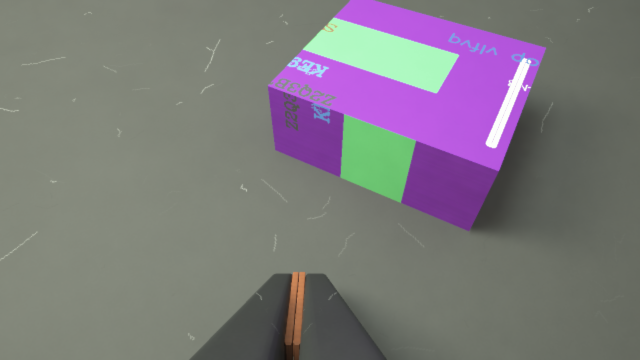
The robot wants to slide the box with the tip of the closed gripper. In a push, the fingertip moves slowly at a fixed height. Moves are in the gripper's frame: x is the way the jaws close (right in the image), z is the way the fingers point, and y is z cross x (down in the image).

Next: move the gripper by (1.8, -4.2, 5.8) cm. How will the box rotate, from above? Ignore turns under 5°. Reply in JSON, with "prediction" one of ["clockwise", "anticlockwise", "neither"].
{"prediction": "clockwise"}

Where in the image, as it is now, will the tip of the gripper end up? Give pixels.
(345, 127)
